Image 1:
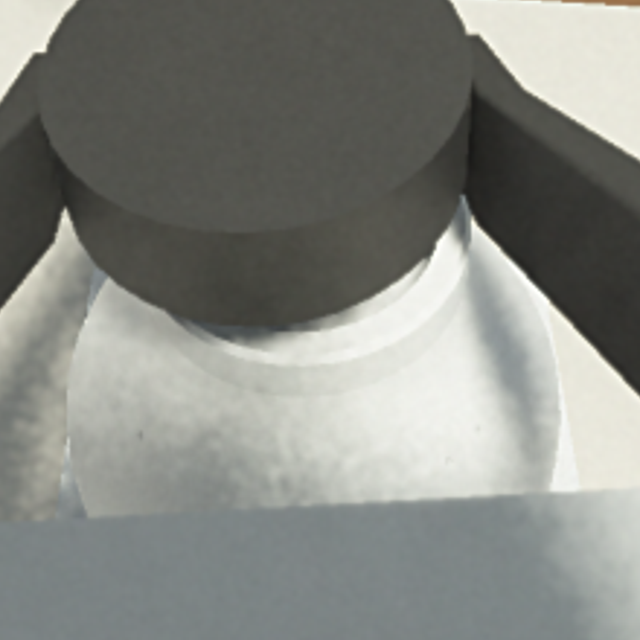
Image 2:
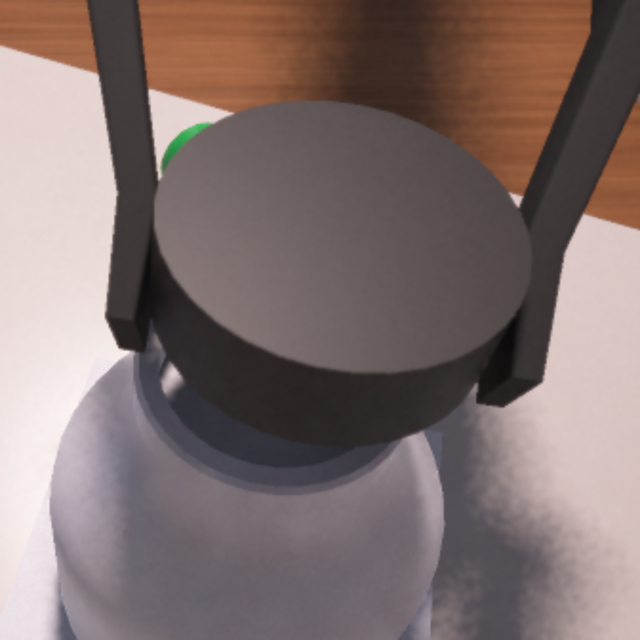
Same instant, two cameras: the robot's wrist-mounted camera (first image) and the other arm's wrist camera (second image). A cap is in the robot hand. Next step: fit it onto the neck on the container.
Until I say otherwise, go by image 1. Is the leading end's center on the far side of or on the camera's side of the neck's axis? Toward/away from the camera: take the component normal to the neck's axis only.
camera's side
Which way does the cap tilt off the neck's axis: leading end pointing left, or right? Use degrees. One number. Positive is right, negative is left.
1
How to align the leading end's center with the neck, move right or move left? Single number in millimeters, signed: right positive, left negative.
4.9
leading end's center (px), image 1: (264, 154)
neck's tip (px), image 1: (302, 212)
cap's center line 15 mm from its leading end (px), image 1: (256, 79)
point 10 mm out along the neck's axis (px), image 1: (299, 169)
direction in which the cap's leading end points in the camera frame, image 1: [0.05, 0.75, 0.66]
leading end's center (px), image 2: (318, 301)
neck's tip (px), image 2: (274, 365)
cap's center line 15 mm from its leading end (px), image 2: (336, 238)
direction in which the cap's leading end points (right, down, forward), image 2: [-0.06, 0.61, 0.79]
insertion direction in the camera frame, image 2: [-0.05, 0.60, 0.80]
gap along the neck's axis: 16.3 mm
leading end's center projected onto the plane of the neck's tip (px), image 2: (302, 359)
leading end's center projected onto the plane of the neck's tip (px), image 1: (270, 227)
